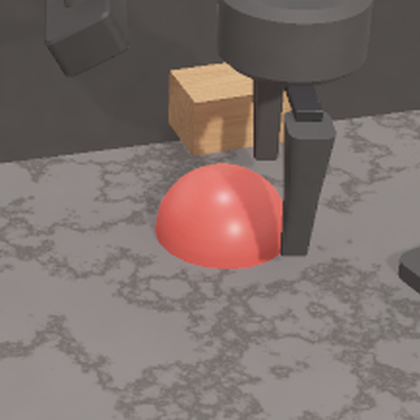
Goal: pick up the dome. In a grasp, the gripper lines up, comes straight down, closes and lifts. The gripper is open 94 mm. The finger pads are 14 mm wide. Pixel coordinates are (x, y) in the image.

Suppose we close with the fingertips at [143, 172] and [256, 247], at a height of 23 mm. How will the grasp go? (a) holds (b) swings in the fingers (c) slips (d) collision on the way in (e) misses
c
